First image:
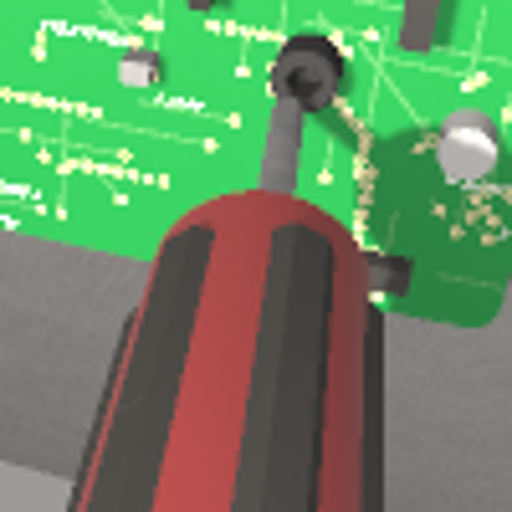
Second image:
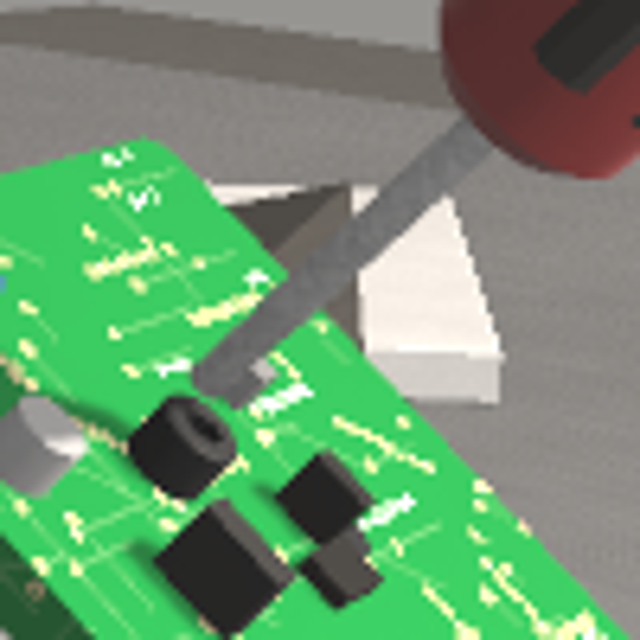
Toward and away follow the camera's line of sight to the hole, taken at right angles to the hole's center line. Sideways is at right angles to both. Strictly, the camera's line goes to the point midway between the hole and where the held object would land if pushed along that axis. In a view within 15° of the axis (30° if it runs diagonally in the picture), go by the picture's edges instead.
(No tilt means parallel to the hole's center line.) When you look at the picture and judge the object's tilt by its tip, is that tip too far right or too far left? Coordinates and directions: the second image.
The tip is too far left.
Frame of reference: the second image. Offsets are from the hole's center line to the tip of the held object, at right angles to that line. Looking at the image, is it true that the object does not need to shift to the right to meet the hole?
No
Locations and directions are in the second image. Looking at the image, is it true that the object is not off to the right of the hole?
Yes
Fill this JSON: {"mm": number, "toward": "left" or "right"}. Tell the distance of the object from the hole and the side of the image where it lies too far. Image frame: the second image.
{"mm": 2.6, "toward": "left"}
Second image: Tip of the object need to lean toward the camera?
Yes
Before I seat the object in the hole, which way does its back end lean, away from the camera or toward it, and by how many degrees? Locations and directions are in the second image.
Toward the camera, by 6 degrees.
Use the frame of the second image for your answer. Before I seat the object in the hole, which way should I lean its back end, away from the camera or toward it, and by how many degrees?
Away from the camera, by 6 degrees.
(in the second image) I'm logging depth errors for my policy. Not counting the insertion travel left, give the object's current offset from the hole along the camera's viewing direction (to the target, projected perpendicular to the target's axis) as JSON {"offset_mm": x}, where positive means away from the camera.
{"offset_mm": 1.6}
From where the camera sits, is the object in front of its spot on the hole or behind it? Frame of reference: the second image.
behind
